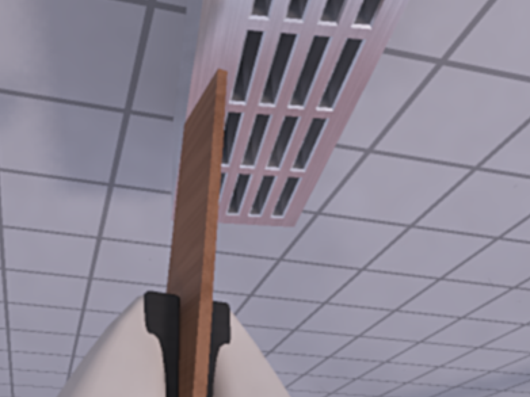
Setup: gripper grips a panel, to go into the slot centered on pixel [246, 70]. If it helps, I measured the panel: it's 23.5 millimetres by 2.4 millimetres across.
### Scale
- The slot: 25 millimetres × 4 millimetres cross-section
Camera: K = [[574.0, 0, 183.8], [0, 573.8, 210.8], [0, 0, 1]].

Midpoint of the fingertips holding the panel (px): (180, 306)
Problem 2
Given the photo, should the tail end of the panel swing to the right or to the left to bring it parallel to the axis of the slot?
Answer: Right
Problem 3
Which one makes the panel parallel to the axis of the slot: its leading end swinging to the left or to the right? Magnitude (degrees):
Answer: Left, 5 degrees
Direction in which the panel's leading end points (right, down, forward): [0.09, -0.87, 0.48]
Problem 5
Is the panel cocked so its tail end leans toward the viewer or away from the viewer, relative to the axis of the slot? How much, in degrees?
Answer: Away, 3 degrees
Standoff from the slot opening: 11.0 mm
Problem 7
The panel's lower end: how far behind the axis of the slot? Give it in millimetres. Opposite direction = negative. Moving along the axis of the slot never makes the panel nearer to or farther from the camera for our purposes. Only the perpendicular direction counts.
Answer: -1.8
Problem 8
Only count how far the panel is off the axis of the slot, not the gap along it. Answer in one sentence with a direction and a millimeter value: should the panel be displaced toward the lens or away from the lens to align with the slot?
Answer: It should be displaced 1.8 mm away from the lens.
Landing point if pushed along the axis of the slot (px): (204, 67)
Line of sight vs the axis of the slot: 44 degrees
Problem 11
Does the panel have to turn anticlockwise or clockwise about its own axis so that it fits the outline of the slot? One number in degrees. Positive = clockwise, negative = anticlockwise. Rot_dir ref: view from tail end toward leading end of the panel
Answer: -14
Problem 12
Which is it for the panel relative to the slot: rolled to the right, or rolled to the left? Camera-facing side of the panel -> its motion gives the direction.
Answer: Right
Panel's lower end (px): (204, 98)
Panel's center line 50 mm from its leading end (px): (187, 285)
